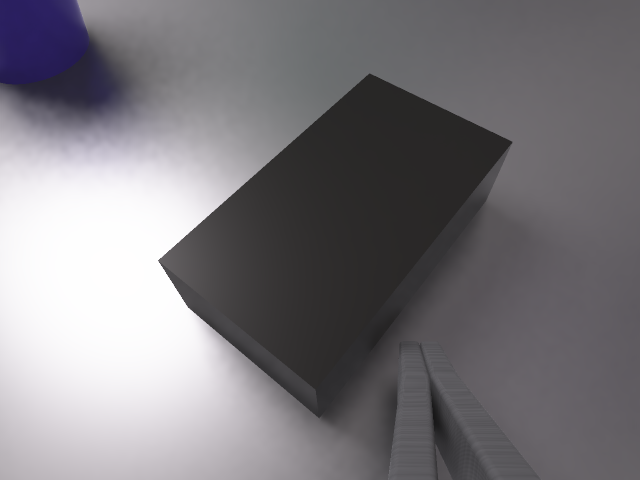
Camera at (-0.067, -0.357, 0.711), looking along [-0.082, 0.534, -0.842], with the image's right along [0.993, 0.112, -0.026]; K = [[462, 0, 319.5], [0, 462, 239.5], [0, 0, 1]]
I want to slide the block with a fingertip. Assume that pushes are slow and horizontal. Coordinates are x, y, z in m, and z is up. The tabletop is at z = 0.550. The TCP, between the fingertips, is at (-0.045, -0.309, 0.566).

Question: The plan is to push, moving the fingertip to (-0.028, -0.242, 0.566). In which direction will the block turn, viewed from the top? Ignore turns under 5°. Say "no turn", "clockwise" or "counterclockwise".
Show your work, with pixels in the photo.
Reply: The push goes from (417, 366) to (461, 201).
In the photo, it goes mostly up.
The center of mass is at (347, 226).
The push's line passes right of the center of mass.
Pushing up, right of the center of mass, turns it counterclockwise.
Answer: counterclockwise

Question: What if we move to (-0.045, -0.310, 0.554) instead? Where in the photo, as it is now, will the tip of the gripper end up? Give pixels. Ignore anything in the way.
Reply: (412, 380)

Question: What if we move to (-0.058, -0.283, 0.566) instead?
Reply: (380, 288)
